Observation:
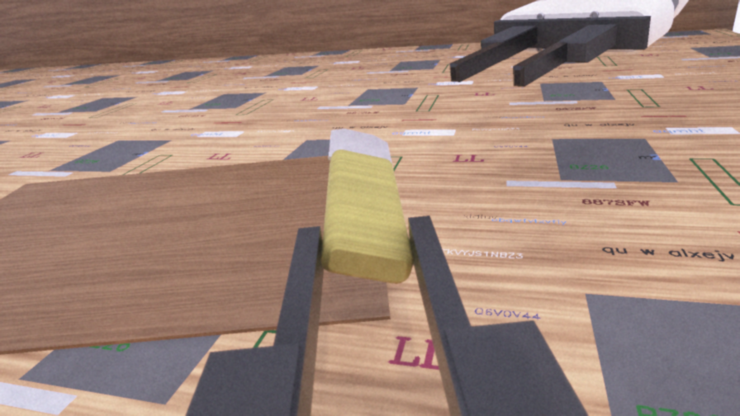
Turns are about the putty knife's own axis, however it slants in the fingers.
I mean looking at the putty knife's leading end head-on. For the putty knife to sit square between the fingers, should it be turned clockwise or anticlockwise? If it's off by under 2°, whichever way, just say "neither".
Clockwise

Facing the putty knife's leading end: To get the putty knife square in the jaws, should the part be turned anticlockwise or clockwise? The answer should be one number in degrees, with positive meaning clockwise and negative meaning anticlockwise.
18

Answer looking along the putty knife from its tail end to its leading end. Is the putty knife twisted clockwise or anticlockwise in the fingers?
Clockwise

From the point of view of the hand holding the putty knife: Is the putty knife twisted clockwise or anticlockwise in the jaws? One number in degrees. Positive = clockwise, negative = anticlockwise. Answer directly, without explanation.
18
